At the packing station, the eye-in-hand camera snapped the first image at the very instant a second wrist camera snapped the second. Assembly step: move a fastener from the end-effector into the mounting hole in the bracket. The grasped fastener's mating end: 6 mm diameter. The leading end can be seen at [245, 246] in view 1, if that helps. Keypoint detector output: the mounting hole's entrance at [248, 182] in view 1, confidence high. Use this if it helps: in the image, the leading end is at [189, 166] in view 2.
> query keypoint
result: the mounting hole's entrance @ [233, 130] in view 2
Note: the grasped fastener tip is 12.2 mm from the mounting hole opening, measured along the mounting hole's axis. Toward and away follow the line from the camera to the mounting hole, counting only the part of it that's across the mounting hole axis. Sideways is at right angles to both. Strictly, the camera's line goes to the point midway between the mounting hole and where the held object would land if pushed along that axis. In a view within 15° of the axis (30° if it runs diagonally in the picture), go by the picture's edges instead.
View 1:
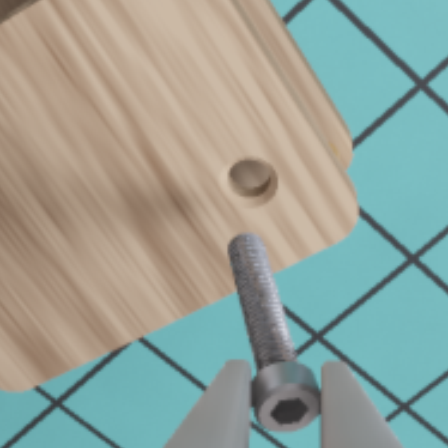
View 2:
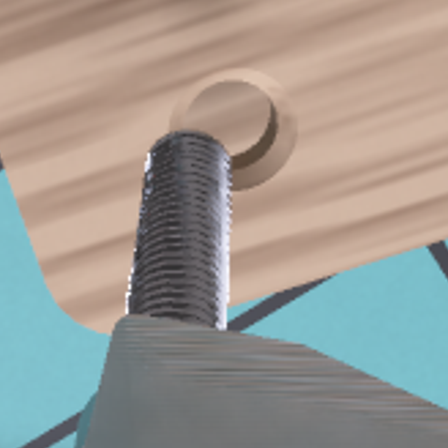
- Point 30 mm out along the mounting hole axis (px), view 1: [240, 281]
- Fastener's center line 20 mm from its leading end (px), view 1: [267, 329]
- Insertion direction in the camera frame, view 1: [0.01, -0.41, 0.91]
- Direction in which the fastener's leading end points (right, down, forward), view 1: [-0.18, -0.50, 0.84]
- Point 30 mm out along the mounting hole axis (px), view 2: [305, 274]
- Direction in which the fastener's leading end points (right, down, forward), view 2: [0.18, -0.49, 0.85]
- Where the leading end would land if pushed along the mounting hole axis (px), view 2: [169, 117]
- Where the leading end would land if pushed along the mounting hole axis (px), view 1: [248, 208]
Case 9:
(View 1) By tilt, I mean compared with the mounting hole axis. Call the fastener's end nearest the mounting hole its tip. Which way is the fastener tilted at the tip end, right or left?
Left
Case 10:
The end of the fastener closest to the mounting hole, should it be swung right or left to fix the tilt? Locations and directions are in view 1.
It should be swung right.
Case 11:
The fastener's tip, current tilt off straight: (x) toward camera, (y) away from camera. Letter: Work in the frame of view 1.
x
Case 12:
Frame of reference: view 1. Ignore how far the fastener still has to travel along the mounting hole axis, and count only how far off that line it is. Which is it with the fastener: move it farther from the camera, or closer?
Move it closer to the camera, 4.9 mm.
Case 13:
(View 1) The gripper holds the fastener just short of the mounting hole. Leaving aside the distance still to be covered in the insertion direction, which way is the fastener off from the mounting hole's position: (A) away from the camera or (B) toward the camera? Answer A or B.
A
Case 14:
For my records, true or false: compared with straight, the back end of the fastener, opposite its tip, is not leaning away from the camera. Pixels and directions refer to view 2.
False
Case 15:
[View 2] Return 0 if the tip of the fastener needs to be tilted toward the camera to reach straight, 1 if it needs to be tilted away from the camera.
1
